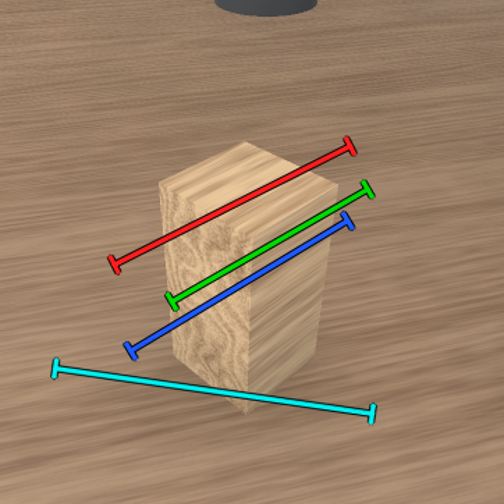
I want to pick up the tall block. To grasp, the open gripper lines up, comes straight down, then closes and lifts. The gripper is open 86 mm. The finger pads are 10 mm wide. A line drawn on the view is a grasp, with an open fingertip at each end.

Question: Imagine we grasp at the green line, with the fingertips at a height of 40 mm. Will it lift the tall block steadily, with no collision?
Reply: Yes.
